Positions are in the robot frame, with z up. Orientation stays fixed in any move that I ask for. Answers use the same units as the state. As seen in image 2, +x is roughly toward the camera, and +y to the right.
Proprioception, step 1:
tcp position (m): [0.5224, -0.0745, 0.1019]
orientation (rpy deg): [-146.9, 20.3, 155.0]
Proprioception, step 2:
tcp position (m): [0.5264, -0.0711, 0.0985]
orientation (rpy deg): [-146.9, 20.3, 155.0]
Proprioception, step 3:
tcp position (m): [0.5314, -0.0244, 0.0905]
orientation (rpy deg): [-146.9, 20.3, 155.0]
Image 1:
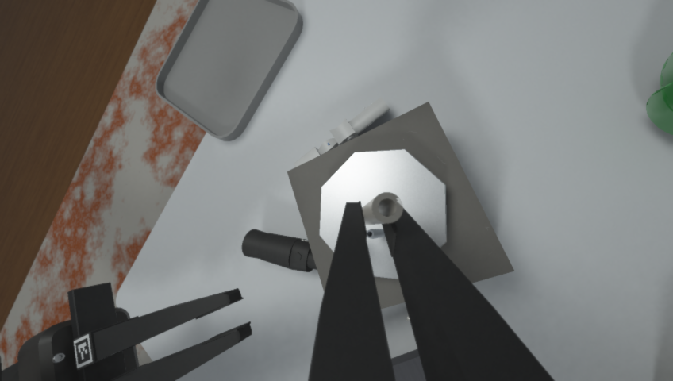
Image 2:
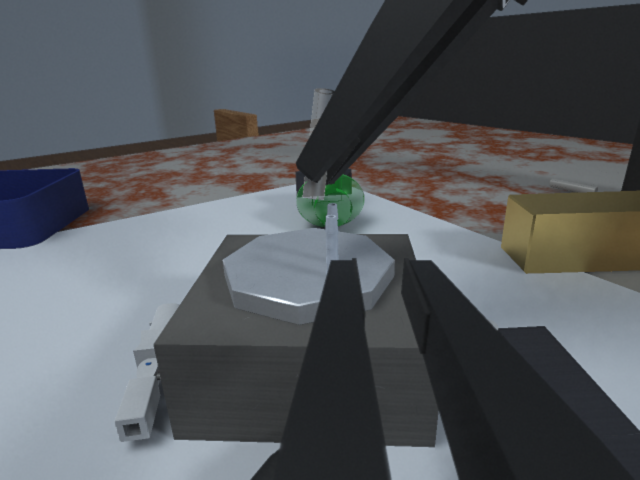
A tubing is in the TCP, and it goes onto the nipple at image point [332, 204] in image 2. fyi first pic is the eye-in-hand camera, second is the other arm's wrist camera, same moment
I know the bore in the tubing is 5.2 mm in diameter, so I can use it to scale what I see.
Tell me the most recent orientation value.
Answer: [-146.9, 20.3, 155.0]

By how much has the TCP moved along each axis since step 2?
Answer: [0.0050, 0.0467, -0.0080]
